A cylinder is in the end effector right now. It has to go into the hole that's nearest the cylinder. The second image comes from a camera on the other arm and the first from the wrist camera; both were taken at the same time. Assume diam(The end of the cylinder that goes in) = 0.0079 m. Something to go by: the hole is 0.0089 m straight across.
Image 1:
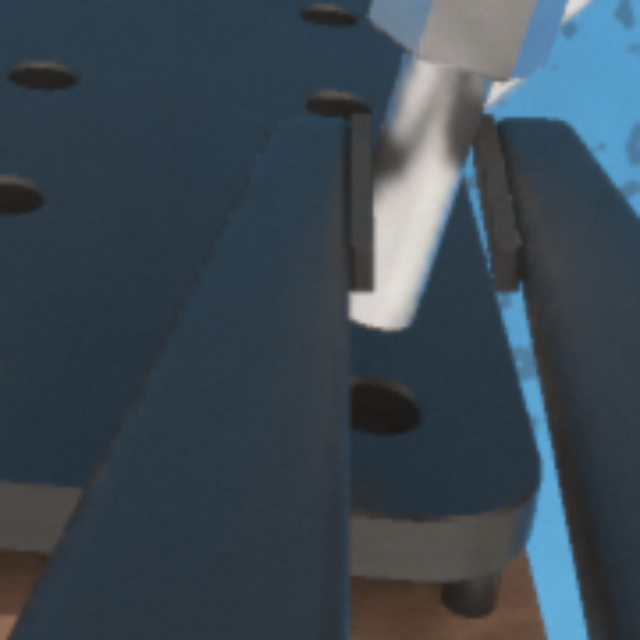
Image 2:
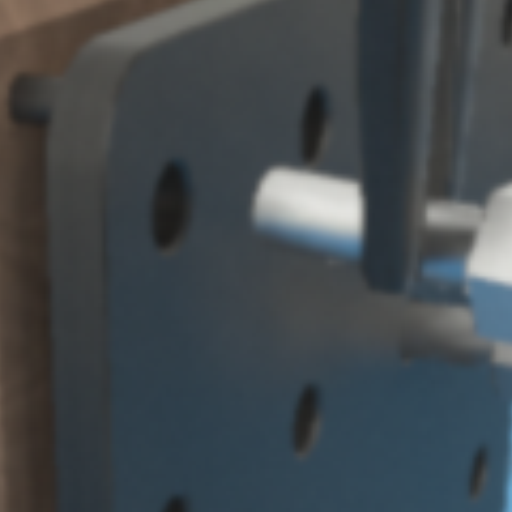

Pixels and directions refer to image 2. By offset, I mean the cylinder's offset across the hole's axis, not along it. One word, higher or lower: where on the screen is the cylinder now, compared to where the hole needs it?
higher
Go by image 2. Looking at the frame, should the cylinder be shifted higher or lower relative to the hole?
Lower
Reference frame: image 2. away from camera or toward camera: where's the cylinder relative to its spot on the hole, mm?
away from camera, 1.5 mm
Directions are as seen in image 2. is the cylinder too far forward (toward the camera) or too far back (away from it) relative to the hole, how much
too far back, 1.5 mm
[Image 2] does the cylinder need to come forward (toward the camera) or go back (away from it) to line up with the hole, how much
forward, 1.5 mm
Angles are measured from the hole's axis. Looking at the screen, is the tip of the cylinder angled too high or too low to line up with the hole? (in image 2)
Too high
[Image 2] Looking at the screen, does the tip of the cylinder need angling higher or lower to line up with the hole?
Lower
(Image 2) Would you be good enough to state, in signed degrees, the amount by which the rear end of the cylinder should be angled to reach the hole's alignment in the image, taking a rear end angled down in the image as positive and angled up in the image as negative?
-4°
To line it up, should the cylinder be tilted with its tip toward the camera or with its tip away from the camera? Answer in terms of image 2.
Tilt it 8° with its tip toward the camera.
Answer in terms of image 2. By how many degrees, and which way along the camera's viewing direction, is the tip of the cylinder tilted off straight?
8° away from the camera
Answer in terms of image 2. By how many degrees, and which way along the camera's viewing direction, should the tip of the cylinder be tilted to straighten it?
8° toward the camera
